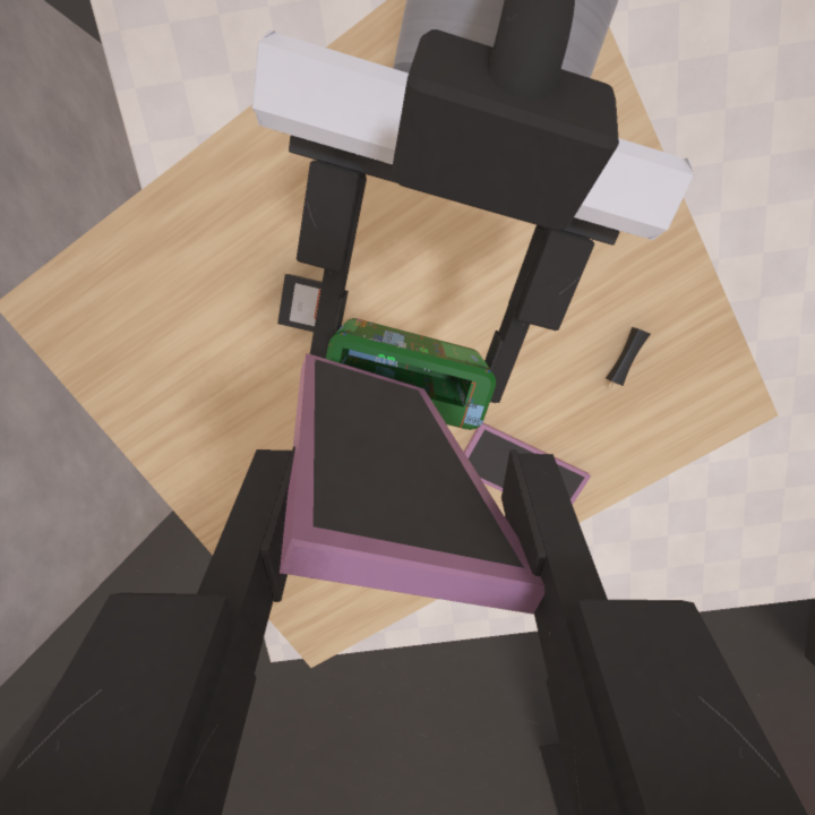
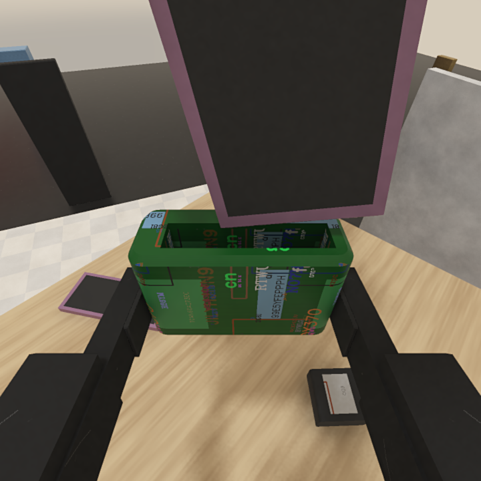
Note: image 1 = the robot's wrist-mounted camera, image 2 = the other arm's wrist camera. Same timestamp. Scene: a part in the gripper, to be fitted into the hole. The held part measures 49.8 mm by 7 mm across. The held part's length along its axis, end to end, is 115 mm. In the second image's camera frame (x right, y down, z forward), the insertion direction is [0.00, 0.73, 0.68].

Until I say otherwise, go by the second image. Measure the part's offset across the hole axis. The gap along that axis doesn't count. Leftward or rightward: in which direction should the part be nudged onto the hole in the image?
Leftward
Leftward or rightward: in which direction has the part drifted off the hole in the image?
Rightward
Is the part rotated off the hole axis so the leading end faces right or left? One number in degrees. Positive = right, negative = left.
11
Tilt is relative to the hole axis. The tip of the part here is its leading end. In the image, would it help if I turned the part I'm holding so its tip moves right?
No
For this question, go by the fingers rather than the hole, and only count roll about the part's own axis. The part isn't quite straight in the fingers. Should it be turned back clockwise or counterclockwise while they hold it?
It should be turned back counterclockwise, 20 degrees.
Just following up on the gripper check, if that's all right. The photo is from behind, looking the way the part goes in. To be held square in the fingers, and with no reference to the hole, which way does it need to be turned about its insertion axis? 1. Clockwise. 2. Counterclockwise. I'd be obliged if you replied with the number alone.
2
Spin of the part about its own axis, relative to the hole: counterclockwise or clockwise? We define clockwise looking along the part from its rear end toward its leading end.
clockwise
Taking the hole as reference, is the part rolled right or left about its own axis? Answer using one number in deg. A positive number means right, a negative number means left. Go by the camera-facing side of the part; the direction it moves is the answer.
-6
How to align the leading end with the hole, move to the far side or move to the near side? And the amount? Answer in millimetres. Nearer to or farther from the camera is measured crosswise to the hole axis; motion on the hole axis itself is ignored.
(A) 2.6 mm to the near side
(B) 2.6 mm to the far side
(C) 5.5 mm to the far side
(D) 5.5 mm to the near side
D
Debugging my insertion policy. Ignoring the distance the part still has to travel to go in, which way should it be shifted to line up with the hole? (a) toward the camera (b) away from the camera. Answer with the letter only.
a
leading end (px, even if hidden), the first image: (364, 379)
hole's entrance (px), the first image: (404, 378)
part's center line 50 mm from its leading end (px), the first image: (379, 430)
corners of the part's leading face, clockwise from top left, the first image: (307, 354), (421, 389), (416, 401), (303, 368)
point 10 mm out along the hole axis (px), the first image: (404, 384)
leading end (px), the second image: (297, 216)
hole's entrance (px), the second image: (247, 235)
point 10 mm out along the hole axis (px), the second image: (248, 210)
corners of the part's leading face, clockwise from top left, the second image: (226, 217), (375, 204), (380, 215), (223, 228)
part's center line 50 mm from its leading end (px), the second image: (284, 23)
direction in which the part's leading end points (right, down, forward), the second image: [0.19, 0.72, 0.67]
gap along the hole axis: 5.2 mm
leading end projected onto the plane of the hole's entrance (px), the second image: (294, 228)
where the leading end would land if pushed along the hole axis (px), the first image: (365, 375)
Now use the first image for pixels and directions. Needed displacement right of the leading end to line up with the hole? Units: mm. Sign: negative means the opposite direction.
16.1
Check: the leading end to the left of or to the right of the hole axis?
left
